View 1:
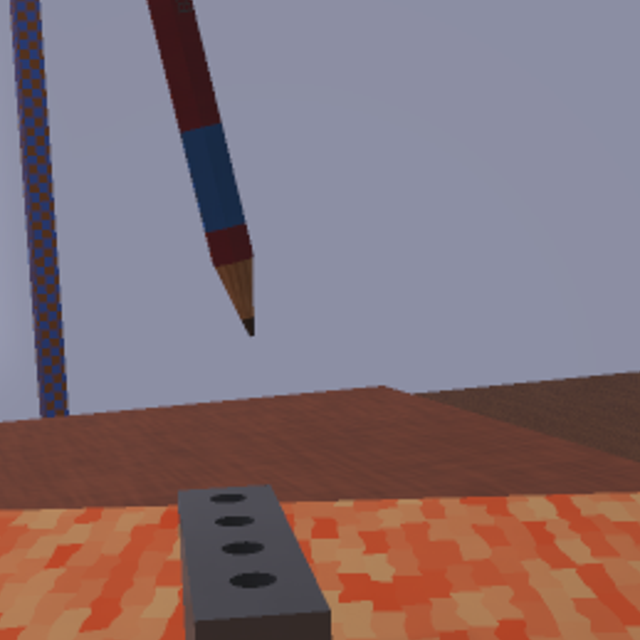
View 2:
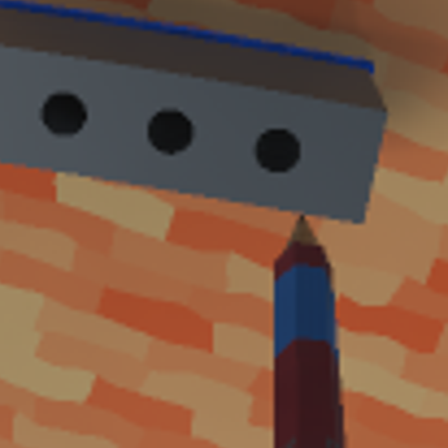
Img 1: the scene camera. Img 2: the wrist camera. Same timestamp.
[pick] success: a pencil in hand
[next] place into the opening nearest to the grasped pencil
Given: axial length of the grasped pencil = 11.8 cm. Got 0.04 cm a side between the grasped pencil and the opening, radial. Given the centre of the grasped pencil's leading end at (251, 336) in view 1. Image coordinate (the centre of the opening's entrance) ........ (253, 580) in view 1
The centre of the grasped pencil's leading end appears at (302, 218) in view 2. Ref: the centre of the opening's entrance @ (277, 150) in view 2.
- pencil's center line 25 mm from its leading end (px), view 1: (215, 188)
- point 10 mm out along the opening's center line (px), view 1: (250, 525)
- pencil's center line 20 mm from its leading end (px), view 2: (304, 293)
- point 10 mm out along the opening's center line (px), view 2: (277, 164)
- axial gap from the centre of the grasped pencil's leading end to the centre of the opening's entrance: 44 mm
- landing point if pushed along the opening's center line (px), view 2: (296, 147)
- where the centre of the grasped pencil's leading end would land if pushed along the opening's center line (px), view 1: (262, 585)
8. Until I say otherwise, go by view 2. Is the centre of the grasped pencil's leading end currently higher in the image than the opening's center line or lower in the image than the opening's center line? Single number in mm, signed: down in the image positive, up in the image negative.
-1
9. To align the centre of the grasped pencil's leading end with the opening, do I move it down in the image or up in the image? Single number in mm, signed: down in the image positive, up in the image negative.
1
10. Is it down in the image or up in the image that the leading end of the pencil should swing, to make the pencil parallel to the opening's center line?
down
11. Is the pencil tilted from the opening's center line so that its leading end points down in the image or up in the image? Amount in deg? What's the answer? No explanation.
12 degrees up
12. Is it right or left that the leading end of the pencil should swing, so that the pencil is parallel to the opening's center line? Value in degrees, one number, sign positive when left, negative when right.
0
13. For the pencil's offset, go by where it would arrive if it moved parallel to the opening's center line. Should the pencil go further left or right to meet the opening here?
left
